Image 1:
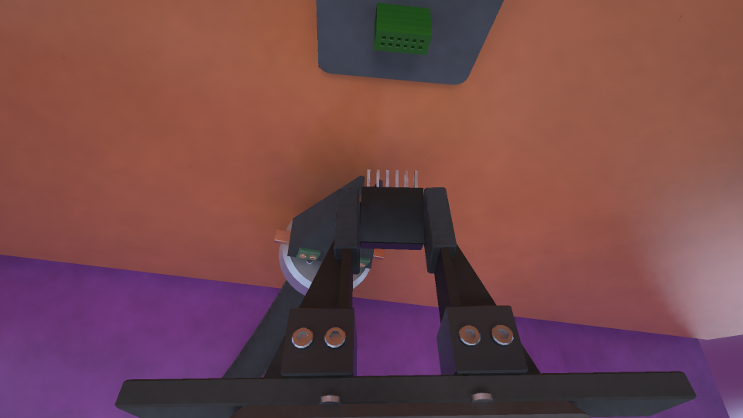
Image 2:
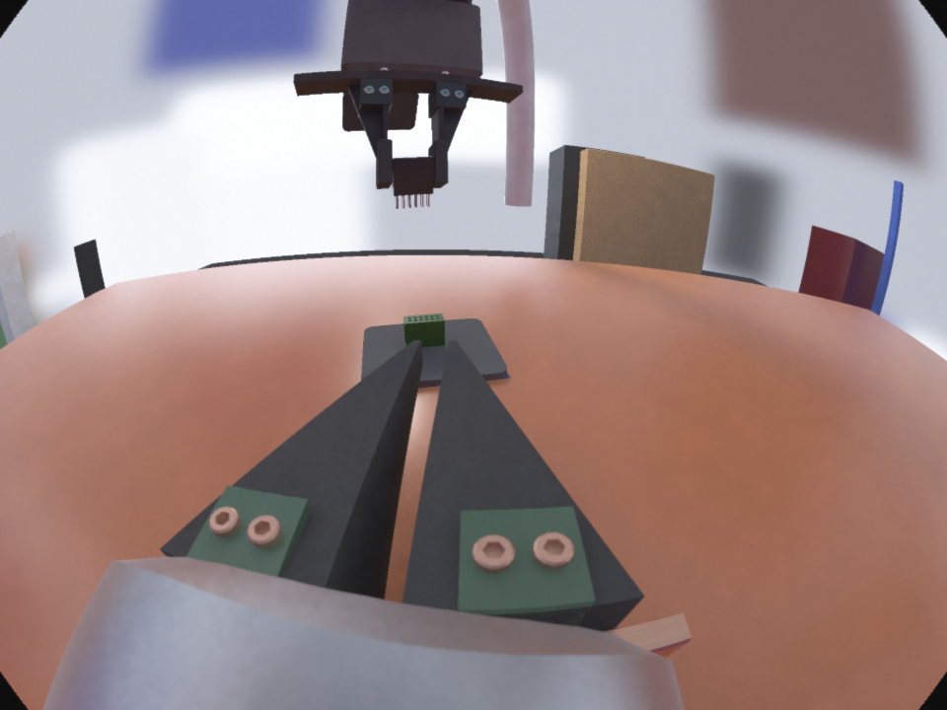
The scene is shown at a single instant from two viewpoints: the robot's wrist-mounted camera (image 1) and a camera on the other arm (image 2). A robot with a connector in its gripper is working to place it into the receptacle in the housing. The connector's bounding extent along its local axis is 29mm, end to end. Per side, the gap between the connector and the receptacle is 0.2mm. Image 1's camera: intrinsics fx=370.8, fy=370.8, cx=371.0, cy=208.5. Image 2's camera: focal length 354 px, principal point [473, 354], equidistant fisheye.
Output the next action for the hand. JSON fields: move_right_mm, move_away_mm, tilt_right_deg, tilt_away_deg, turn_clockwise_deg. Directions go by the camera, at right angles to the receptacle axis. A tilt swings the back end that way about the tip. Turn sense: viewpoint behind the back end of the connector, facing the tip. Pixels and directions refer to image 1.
{"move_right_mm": 4.8, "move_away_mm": 1.8, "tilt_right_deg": 1, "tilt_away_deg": -3, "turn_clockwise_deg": 6}
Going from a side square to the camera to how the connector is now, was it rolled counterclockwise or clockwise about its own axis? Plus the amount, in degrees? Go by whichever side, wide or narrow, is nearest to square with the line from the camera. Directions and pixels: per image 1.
clockwise, 2°
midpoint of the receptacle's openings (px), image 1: [402, 43]
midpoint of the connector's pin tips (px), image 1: [392, 173]
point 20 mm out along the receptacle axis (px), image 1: [402, 76]
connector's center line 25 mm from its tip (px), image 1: [391, 236]
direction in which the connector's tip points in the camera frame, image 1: [0.03, -0.93, 0.37]
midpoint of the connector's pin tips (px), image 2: [412, 207]
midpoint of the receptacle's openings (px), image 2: [423, 318]
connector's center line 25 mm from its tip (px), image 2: [412, 163]
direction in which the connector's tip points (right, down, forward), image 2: [-0.04, 0.82, 0.57]
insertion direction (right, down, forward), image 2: [-0.04, 0.85, 0.53]
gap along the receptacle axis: 69 mm
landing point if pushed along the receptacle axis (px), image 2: [415, 318]
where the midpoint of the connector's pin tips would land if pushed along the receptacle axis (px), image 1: [391, 40]
